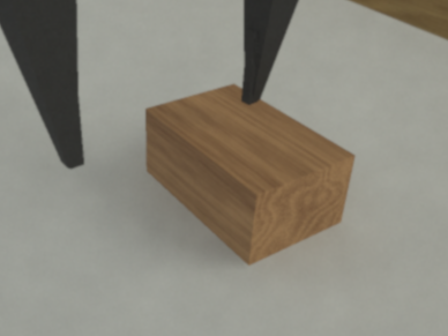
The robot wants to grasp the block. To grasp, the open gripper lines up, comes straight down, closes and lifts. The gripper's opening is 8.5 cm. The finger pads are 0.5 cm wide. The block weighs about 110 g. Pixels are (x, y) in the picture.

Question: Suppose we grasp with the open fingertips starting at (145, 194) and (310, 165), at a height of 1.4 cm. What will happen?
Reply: It's held firmly, and lifts cleanly.
